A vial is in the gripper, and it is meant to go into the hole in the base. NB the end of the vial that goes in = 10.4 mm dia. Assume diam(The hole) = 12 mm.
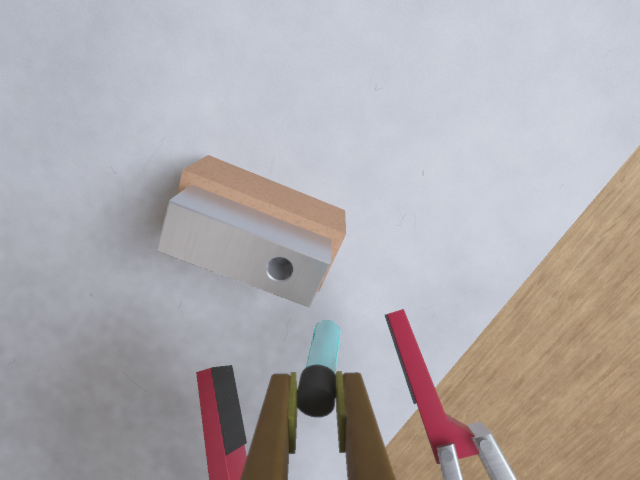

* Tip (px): (327, 329)
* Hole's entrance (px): (279, 269)
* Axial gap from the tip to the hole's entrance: 27.7 mm
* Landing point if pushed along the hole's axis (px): (329, 293)
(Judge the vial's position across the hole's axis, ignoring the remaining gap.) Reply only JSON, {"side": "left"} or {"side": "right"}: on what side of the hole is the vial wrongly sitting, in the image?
{"side": "right"}
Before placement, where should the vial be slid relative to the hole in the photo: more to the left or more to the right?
It should be slid more to the left.
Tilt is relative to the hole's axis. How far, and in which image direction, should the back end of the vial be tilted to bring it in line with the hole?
4° to the right
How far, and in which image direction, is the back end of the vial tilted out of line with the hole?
4° to the left
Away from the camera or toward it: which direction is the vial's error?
Away from the camera.
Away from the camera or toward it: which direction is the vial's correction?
Toward the camera.
